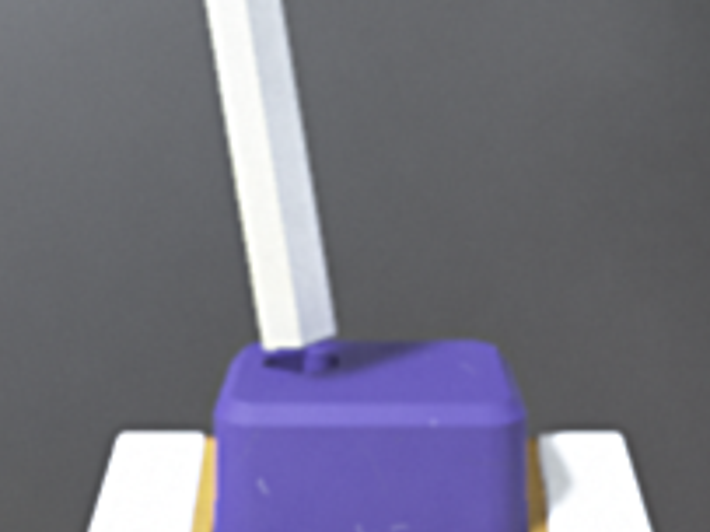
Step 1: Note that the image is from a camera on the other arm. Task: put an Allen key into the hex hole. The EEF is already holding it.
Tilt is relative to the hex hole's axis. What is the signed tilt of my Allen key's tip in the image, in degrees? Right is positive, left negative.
10°
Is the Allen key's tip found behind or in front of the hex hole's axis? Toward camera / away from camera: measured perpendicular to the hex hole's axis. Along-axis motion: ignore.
In front
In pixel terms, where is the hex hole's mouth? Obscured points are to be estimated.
(303, 359)
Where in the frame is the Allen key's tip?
(300, 339)
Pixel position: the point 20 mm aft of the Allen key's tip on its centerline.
(266, 135)
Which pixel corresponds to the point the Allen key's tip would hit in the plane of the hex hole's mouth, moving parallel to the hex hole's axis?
(300, 373)
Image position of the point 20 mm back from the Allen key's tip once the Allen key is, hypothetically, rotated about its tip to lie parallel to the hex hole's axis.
(301, 131)
